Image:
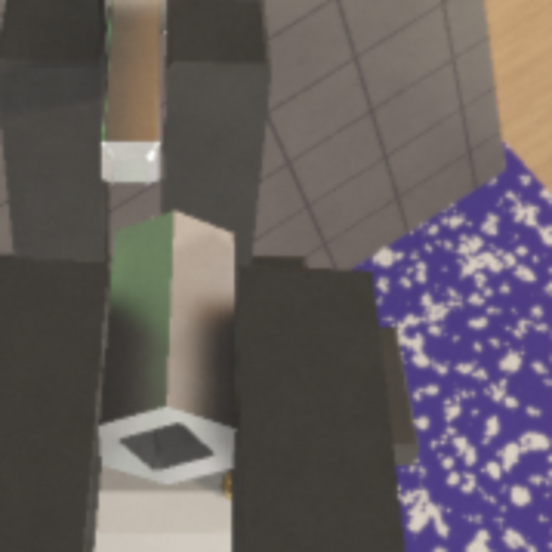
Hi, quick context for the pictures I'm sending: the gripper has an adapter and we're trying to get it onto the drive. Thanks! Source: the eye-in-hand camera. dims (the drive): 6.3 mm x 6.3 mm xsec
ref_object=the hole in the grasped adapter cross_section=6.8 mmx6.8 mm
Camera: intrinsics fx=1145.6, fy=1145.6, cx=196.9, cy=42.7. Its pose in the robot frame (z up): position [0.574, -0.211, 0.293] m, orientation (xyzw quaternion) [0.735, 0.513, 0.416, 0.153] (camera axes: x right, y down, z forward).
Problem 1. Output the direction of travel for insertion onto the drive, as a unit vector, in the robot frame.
[0.18, 0.41, -0.89]
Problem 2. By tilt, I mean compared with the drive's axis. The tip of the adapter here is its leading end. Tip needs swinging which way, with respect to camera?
Away from the camera.
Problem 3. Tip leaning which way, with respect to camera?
Toward the camera.
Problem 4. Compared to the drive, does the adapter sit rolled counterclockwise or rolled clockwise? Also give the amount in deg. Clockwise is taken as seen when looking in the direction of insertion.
31 degrees counterclockwise
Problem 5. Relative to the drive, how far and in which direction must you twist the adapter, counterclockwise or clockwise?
Twist it 31° clockwise.
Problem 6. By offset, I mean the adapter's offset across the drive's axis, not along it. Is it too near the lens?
No
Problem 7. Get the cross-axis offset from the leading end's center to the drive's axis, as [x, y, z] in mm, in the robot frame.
[-2.7, -3.9, -2.3]
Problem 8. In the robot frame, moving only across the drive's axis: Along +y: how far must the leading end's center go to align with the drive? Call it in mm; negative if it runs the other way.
-3.9
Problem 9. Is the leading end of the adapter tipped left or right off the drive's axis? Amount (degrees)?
2 degrees right
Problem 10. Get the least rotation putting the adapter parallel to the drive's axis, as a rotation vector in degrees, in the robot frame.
[-2, -1, -1]
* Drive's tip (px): (130, 171)
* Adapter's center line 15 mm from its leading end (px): (169, 377)
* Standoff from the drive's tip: 9.6 mm
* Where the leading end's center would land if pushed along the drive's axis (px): (174, 183)
